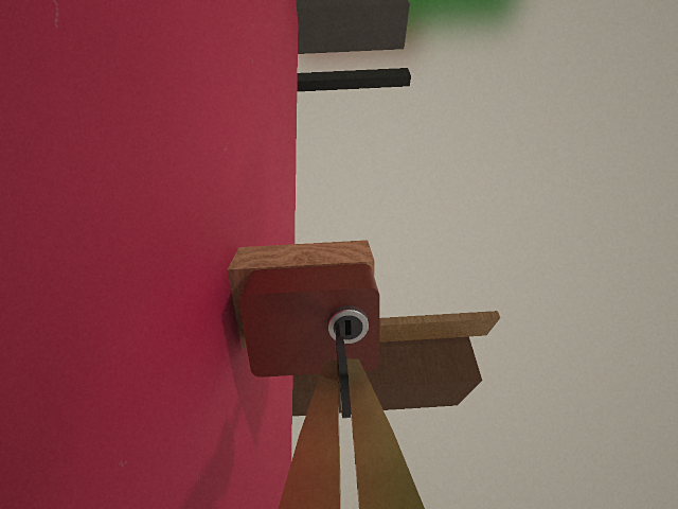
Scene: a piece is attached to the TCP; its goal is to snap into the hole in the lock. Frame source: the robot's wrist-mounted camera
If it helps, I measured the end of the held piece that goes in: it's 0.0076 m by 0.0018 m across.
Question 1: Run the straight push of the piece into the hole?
No. Tilt the piece's back end 4° away from the camera, pivoting on its tip. Move the piece 0.0051 m right and 0.0017 m away from the camera. Then guide it straight in.
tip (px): (336, 327)
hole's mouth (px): (348, 327)
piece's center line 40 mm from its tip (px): (344, 391)
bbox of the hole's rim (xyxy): [345, 319, 351, 335]
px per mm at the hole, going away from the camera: 1.8
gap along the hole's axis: 0.0014 m
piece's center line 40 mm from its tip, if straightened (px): (342, 398)
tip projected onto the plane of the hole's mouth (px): (336, 325)
